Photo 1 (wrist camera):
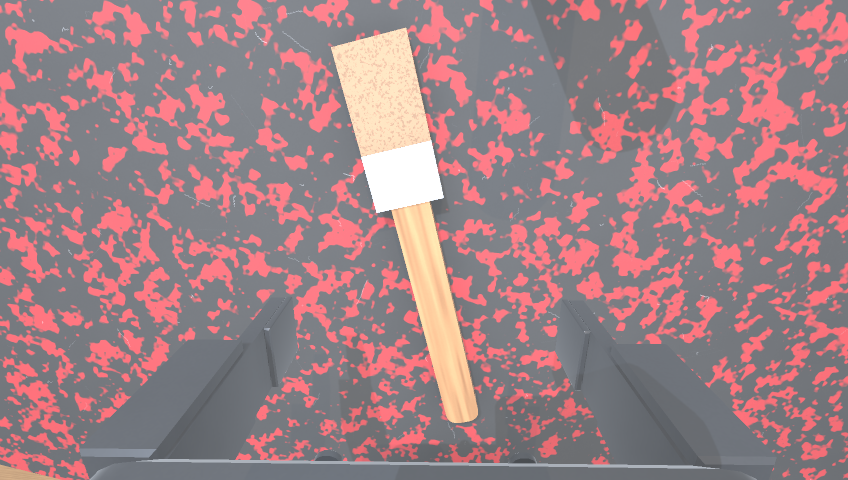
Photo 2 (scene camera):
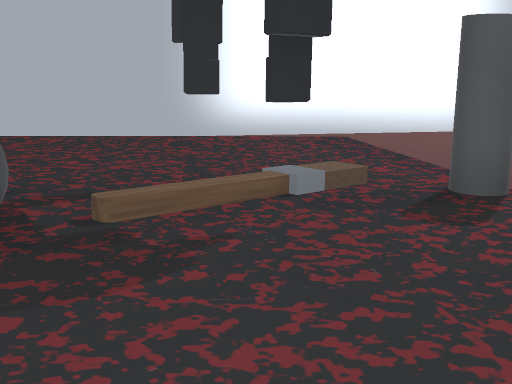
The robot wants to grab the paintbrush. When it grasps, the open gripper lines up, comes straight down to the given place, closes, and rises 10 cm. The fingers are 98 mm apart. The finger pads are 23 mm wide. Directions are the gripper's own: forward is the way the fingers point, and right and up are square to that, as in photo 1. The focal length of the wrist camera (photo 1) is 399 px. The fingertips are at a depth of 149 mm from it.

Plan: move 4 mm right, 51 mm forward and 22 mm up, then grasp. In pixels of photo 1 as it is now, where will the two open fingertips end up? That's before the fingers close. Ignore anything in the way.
[333, 226] and [539, 228]

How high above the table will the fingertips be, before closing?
9 mm

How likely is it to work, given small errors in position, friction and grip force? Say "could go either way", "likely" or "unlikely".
could go either way
